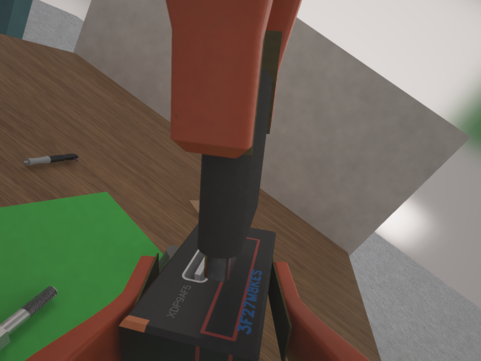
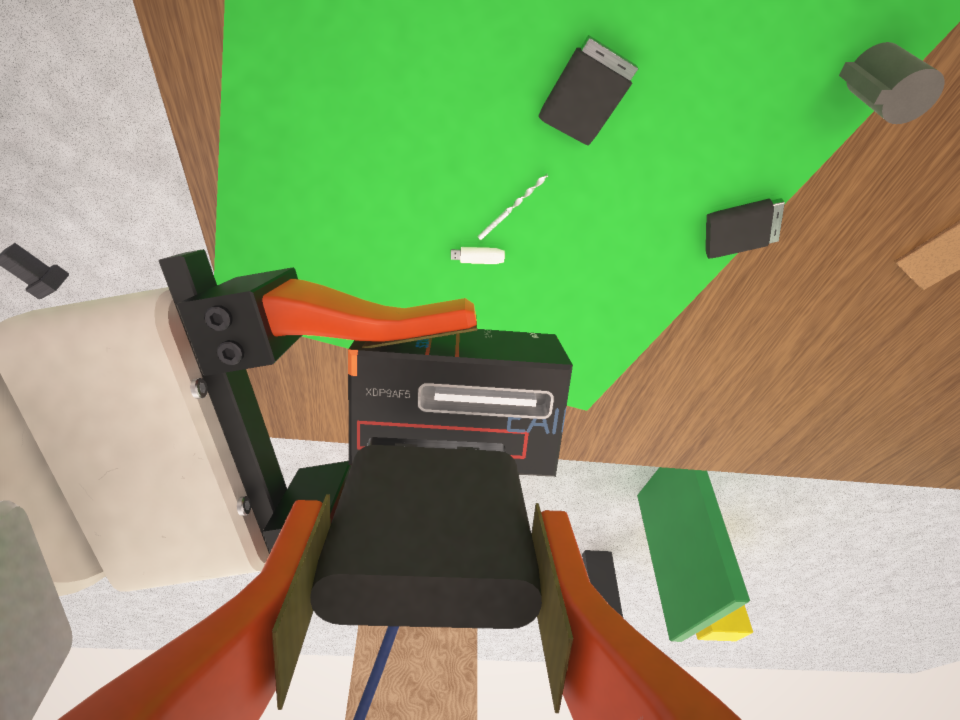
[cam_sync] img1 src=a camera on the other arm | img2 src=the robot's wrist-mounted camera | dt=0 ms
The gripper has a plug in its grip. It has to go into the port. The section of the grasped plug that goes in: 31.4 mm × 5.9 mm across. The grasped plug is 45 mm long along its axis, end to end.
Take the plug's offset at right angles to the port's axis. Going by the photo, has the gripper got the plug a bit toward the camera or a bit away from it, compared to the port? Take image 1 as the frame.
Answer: A bit toward the camera, 13 mm.

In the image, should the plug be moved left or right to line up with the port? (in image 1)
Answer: Left
